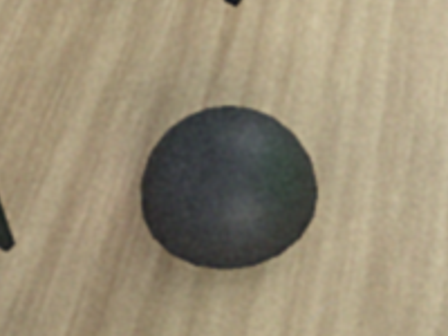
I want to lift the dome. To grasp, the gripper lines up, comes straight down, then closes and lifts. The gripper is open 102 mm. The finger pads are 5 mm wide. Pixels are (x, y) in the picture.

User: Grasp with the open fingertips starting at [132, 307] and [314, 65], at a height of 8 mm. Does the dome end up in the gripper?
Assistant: Yes
